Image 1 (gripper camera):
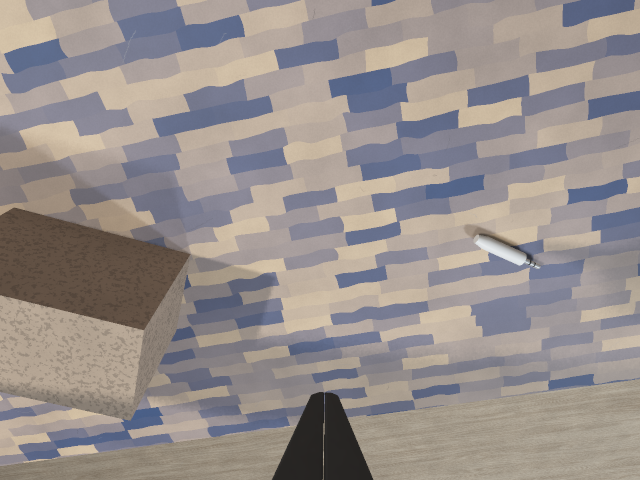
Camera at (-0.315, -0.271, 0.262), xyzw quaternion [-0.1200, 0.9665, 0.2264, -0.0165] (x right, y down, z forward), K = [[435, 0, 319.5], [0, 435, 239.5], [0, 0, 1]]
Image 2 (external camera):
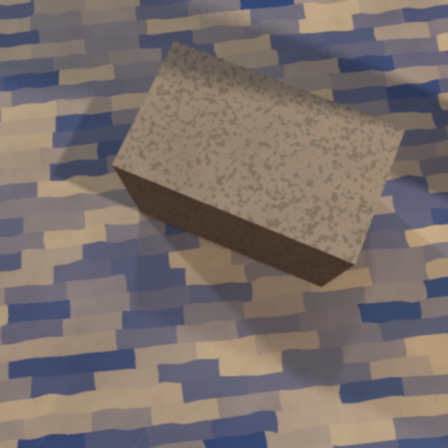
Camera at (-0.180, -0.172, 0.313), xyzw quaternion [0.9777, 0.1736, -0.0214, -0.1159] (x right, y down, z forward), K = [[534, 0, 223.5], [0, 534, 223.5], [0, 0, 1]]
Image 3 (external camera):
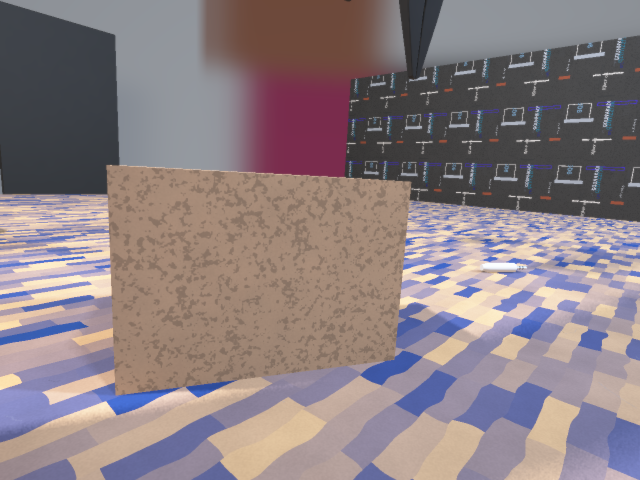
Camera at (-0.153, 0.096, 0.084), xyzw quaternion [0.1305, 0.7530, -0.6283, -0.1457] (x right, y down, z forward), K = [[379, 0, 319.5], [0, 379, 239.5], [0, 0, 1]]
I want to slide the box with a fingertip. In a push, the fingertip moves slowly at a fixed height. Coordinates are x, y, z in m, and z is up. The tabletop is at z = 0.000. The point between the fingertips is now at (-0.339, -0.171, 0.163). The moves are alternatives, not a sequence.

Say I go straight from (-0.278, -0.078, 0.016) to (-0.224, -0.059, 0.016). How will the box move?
It slides, and turns clockwise by about 20° (seen from above).

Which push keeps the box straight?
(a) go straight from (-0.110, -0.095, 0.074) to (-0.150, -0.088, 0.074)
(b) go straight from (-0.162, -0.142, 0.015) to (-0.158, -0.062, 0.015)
(a)

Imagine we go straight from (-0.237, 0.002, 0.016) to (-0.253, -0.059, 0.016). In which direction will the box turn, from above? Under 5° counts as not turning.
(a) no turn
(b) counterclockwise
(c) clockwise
b

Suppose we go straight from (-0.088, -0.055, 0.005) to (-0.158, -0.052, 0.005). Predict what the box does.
It slides, and turns counterclockwise by about 20° (seen from above).

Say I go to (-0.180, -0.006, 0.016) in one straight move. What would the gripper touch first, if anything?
The box

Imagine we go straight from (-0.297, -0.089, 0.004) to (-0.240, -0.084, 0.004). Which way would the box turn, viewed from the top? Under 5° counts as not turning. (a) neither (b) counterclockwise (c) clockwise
a

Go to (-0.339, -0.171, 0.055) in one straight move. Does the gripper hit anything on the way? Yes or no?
No
